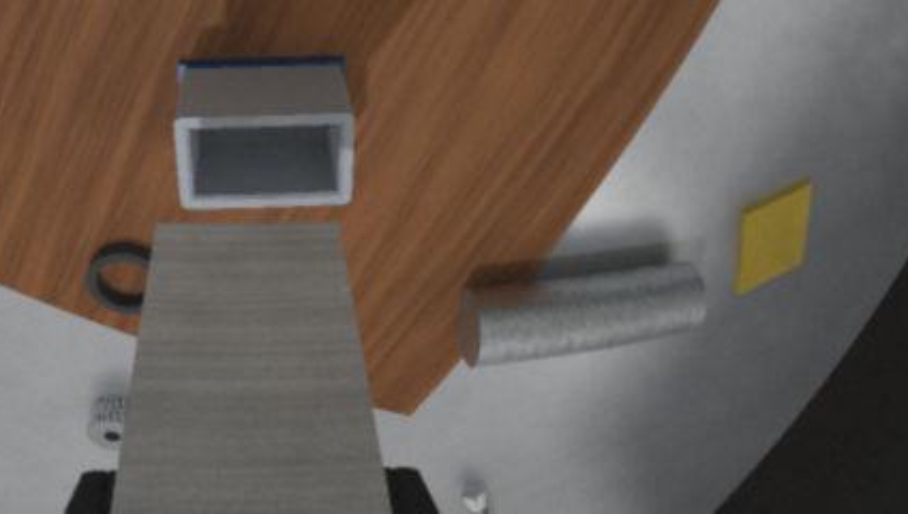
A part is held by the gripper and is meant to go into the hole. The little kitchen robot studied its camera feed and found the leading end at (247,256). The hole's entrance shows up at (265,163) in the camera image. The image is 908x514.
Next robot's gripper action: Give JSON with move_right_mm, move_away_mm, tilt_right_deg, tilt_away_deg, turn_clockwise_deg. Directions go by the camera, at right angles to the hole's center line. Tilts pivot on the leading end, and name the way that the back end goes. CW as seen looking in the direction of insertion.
{"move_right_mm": 5.0, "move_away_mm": 0.7, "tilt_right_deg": 0, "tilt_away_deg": 1, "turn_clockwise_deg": -1}
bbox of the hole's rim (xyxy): [188, 125, 340, 197]
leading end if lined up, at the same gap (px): (270,258)
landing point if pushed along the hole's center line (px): (246,161)
